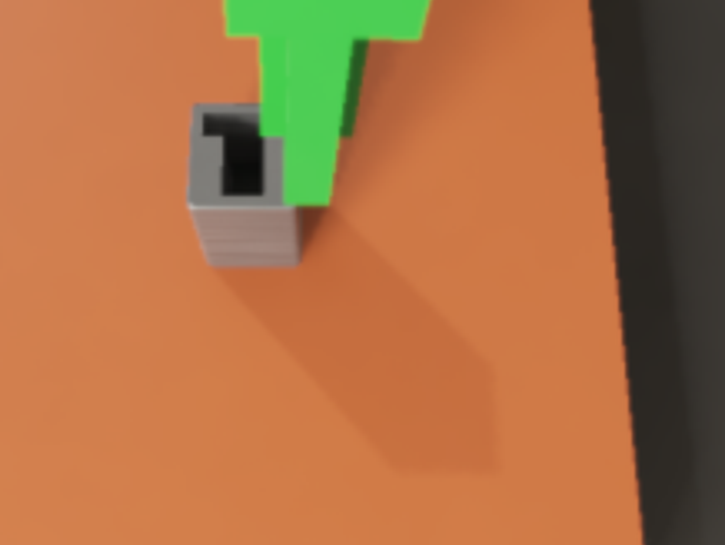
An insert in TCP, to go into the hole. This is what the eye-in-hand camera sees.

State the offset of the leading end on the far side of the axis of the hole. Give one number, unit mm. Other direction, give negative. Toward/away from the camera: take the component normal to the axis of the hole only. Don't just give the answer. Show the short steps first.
Leading end at [306, 158], hole at [243, 153]
Gap along the axis ≈ 21.6 mm
Pushed straight in, it lands at [309, 201]
Its miss has a component of 56.4 px to the near side
Scale that way ≈ 6.38 px/mm
Offset = 56.4 / 6.38 = 8.8 mm
=> -8.8
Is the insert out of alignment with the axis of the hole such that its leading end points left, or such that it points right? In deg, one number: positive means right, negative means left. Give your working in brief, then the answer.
Leading end at [306, 158]
30 mm back along its center line: [313, 80]
If it were straight, that would be at [303, 81]
The difference has a component of 10.1 px right
At about 8.46 px/mm, that's 10.1 / 8.46 = 1.2 mm
Its upper end leans asin(1.2 / 30) = 2° that way, so its leading end points left
=> -2
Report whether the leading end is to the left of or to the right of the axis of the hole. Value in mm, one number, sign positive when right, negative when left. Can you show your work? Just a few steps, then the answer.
Leading end at [306, 158], hole at [243, 153]
Gap along the axis ≈ 21.6 mm
Pushed straight in, it lands at [309, 201]
Its miss has a component of 59.2 px right
Scale that way ≈ 6.54 px/mm
Offset = 59.2 / 6.54 = 9.1 mm
=> +9.1
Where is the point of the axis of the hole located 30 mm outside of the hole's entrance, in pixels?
[230, 85]
